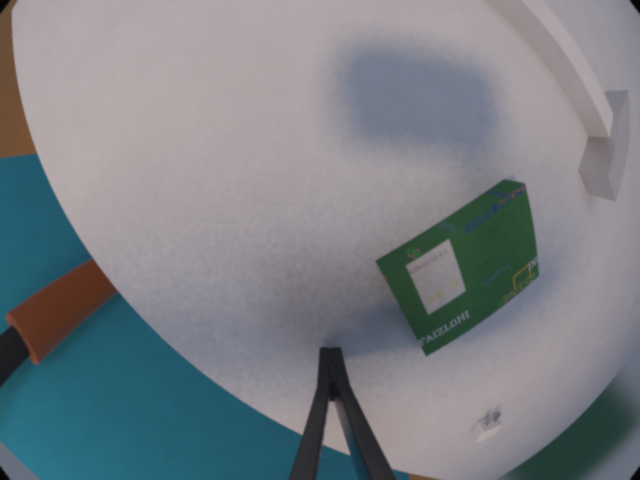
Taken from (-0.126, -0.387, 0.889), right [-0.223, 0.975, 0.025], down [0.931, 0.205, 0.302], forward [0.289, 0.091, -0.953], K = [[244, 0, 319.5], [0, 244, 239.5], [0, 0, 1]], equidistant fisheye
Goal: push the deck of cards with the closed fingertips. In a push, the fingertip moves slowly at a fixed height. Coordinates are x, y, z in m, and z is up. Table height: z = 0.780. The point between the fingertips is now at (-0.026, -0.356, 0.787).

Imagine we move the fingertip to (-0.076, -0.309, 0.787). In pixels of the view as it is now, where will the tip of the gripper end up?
(434, 298)

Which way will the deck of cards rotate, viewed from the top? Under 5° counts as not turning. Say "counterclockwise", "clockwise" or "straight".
straight

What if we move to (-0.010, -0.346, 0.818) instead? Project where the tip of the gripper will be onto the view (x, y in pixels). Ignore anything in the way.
(344, 418)

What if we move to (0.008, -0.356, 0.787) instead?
(317, 391)

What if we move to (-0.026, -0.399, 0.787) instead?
(255, 345)
